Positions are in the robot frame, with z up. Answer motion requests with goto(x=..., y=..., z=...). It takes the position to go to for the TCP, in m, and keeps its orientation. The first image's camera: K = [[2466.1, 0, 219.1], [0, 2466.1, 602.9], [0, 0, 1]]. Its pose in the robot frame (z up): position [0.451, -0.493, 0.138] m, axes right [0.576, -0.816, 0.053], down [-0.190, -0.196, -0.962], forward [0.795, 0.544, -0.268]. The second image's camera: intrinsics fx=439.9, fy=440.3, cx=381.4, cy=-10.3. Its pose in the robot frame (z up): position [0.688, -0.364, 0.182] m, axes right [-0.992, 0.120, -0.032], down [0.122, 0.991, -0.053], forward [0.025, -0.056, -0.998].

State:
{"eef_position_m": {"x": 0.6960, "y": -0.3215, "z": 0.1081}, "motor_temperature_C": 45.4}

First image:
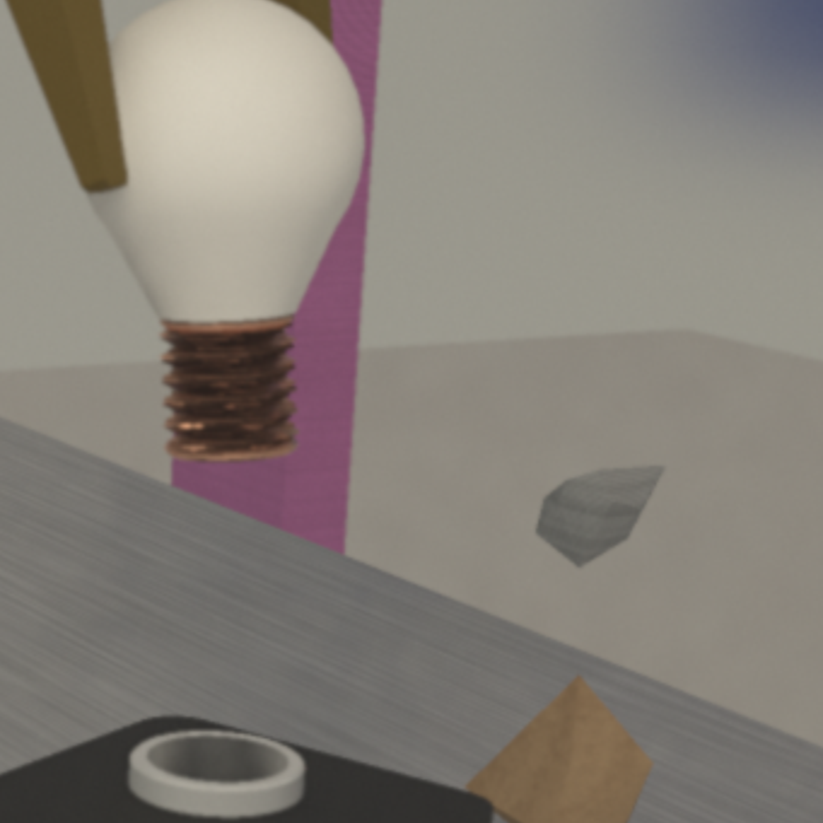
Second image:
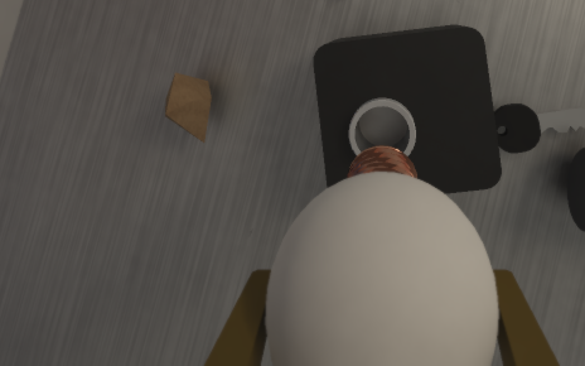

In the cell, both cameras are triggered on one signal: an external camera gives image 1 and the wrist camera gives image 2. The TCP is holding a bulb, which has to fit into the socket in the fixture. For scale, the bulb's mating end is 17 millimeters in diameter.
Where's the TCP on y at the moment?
-0.3215 m

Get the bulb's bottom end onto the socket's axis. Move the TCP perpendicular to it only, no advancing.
goto(x=0.6973, y=-0.3211, z=0.1081)
